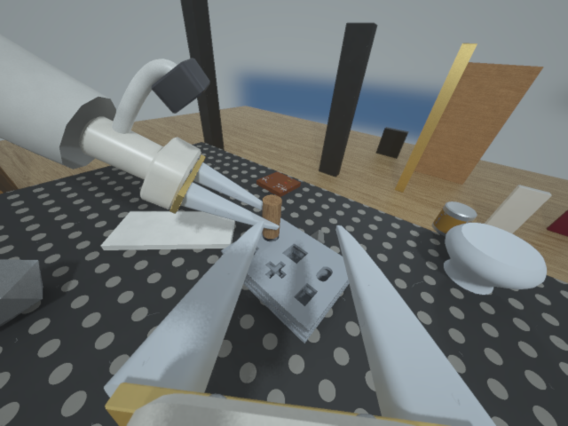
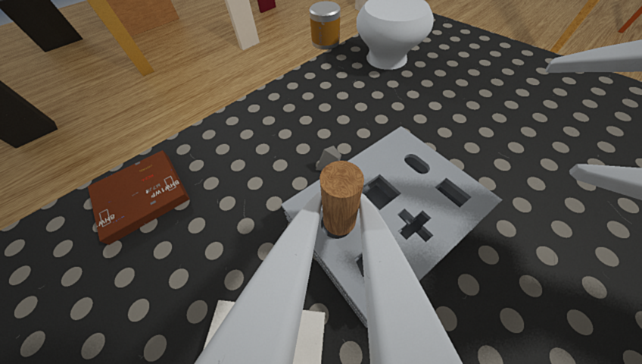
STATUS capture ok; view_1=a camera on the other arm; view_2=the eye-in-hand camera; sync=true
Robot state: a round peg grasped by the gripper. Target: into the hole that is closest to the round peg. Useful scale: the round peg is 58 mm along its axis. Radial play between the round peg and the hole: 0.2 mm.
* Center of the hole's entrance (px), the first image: (270, 235)
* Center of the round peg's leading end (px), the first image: (270, 232)
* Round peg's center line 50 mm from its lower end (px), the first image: (272, 205)
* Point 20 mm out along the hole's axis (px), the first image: (271, 225)
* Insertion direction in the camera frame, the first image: [-0.07, 0.79, 0.60]
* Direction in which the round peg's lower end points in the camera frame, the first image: [-0.07, 0.79, 0.60]
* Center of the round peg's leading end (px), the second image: (339, 219)
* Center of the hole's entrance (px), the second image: (336, 223)
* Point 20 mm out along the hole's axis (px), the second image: (336, 212)
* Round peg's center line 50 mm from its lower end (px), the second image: (341, 185)
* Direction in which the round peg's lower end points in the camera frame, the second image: [0.04, 0.55, 0.84]
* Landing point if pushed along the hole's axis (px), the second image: (339, 223)
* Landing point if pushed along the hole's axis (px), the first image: (270, 236)

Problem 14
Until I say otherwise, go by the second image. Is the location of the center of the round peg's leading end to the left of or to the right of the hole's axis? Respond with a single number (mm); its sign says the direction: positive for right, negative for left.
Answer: 2

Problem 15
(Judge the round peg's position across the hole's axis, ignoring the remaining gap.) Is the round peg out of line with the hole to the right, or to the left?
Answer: right

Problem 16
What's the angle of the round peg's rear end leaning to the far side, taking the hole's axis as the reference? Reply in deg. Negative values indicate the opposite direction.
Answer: 0

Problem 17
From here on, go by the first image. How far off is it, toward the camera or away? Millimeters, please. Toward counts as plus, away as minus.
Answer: +2 mm

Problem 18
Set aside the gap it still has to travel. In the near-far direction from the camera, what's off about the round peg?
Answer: It's too near the camera.
